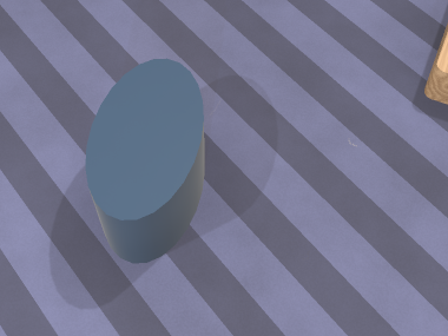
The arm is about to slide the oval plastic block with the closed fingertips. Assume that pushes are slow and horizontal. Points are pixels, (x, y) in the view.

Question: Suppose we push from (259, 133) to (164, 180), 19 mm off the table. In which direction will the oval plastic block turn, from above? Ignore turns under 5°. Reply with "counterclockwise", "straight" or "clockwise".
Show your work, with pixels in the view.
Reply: In the view, it goes mostly left.
The center of mass is at (150, 160).
The push's line passes below the center of mass.
Pushing left, below the center of mass, turns it clockwise.
Answer: clockwise
